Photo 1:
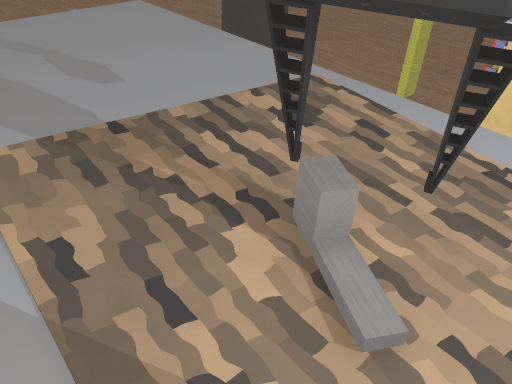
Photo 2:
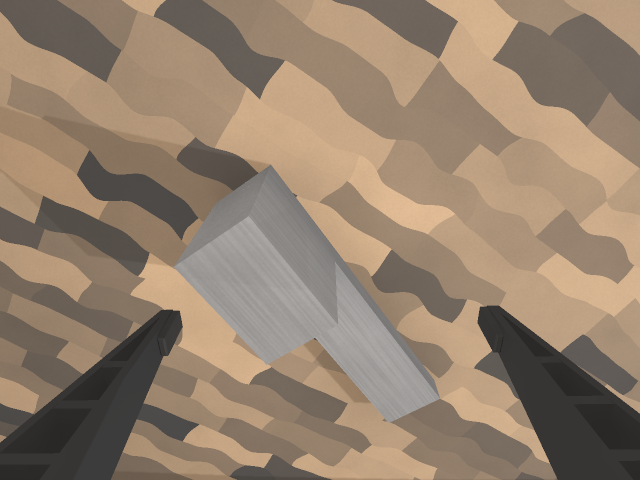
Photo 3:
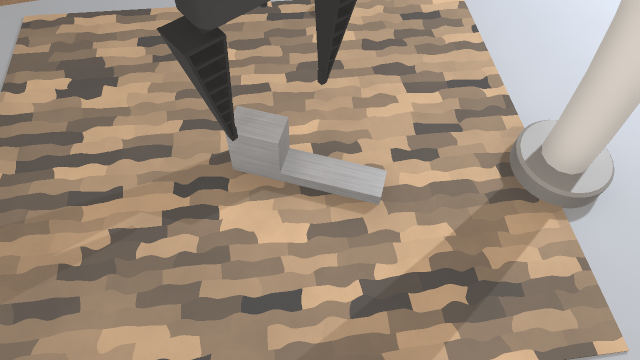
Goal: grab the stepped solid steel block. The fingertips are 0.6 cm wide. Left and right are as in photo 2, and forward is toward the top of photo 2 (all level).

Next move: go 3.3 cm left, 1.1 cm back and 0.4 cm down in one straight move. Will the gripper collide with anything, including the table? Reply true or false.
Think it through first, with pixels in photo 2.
Path of the gripper's tip: (328, 316) to (228, 336)
Height above the table: 6.3 cm to 6.0 cm
Nothing is in the way.
Answer: false
